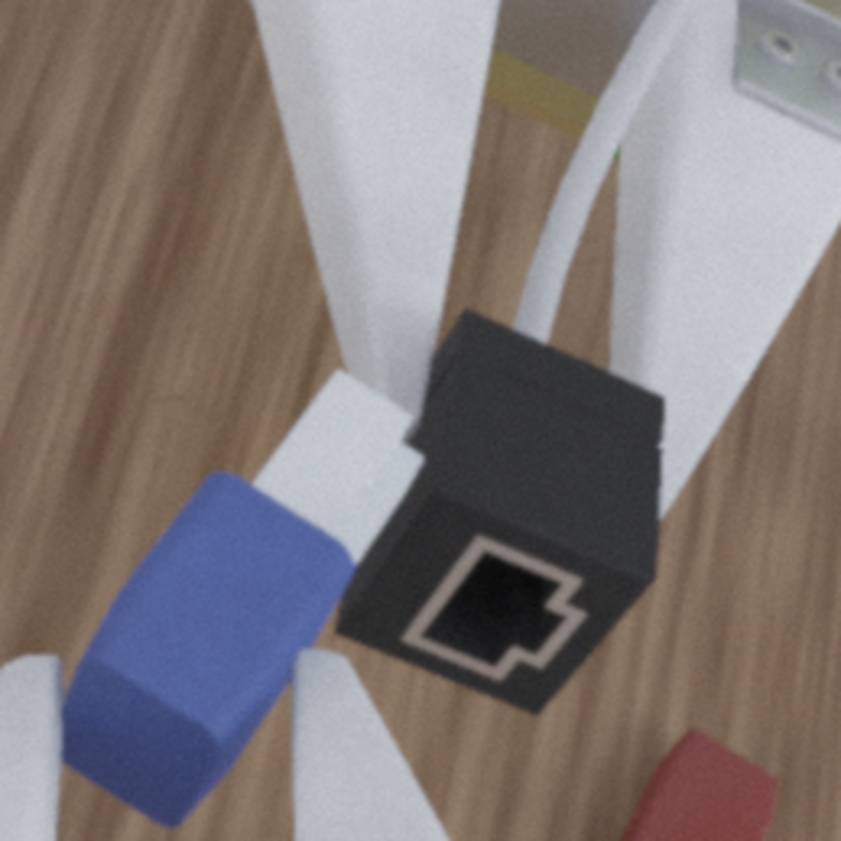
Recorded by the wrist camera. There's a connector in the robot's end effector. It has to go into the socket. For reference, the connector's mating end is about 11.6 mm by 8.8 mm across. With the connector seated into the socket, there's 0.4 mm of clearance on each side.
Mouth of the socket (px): (489, 610)
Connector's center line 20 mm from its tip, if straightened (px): (316, 626)

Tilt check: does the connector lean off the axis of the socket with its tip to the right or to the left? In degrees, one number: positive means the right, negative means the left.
+19

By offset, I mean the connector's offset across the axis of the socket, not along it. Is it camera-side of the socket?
Yes.

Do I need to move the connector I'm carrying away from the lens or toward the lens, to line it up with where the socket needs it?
I need to move it away from the lens.
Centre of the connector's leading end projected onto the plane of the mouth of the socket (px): (357, 420)

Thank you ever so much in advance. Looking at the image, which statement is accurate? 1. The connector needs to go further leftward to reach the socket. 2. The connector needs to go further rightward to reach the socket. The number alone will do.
2
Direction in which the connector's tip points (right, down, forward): [0.46, -0.67, 0.58]

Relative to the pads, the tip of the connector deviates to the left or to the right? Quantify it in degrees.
Right, 29 degrees
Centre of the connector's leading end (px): (354, 436)

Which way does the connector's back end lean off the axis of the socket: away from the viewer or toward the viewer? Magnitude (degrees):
Away, 3 degrees

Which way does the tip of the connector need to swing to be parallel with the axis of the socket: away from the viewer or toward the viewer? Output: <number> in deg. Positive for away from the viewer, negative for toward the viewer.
+3
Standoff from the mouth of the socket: 1.8 mm
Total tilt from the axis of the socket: 19 degrees
